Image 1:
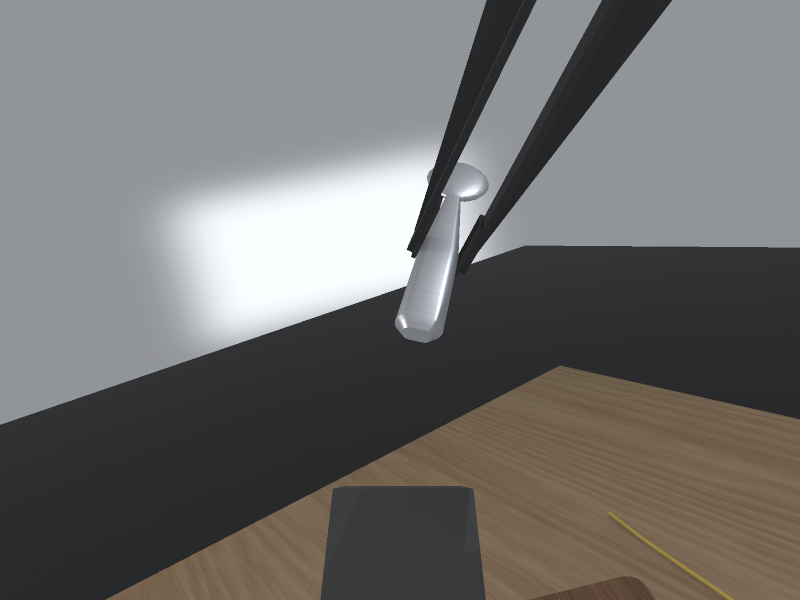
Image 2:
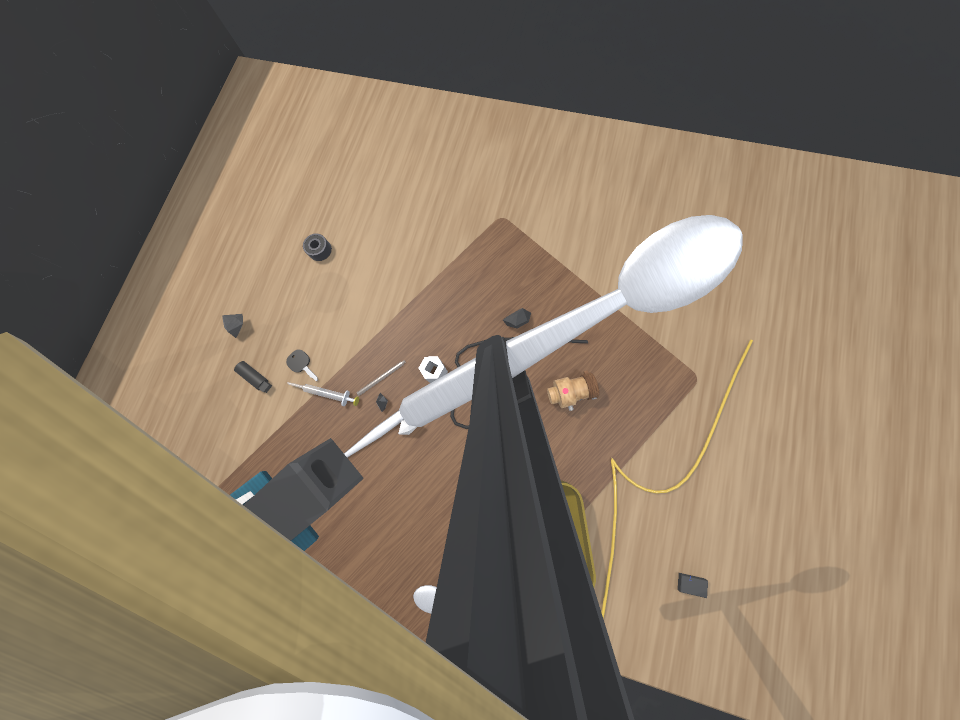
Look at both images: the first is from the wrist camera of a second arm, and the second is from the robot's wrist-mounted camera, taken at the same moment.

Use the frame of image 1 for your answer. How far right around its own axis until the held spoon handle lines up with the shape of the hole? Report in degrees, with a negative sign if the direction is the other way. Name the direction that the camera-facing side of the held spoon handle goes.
-8
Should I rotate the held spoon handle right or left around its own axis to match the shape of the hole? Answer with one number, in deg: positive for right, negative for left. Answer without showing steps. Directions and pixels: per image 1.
-8
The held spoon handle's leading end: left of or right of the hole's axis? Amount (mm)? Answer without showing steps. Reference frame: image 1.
Right, 4.2 mm
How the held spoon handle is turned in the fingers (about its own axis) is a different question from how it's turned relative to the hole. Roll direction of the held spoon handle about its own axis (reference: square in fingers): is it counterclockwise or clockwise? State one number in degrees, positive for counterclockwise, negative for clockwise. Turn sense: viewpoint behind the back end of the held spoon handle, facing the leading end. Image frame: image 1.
-14
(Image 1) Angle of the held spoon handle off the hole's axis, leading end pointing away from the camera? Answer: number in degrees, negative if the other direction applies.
-4
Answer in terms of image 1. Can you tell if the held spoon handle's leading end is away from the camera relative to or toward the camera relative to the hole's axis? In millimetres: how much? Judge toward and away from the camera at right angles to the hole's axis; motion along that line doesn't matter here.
Toward, 1.5 mm
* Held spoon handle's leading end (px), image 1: (416, 335)
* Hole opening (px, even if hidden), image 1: (401, 509)
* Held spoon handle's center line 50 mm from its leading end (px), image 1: (439, 251)
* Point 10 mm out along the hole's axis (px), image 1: (401, 469)
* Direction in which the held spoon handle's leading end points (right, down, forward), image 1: [-0.18, 0.53, -0.83]
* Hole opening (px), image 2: (324, 473)
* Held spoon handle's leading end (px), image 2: (405, 416)
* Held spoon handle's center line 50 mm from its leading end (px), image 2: (507, 360)
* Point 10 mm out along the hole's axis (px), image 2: (337, 462)
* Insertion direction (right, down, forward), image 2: [-0.73, 0.61, 0.31]
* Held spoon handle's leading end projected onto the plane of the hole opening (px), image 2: (327, 482)
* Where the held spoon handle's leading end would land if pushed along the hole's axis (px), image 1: (421, 504)
